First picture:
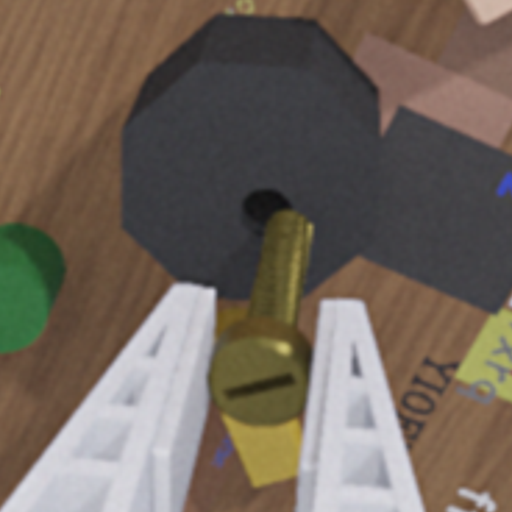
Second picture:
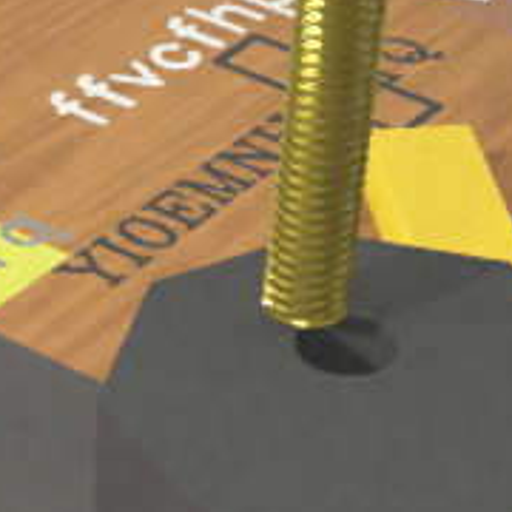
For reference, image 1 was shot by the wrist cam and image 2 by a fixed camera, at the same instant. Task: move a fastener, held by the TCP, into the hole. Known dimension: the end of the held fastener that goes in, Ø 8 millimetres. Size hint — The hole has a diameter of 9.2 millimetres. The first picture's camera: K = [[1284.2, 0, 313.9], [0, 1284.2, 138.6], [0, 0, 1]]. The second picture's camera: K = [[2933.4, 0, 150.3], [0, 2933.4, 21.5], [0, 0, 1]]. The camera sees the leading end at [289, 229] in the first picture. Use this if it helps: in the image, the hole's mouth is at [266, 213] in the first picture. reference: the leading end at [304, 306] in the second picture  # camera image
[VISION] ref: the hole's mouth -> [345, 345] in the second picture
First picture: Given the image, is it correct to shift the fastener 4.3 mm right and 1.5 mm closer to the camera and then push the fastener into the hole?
No. That move goes the wrong way. Swing the fastener's tail end 2° right and 3° closer to the camera, pivoting on its leading end. Move the fastener 4.3 mm left and 1.5 mm closer to the camera. Then guide it straight in.
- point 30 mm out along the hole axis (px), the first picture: [253, 297]
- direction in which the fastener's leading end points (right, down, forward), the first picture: [0.08, -0.42, 0.91]
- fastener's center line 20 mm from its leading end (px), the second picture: [328, 110]
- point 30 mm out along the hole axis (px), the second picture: [365, 51]
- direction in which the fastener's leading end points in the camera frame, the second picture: [-0.08, 0.89, 0.45]
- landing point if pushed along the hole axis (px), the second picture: [303, 325]
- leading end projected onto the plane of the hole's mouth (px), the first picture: [290, 224]
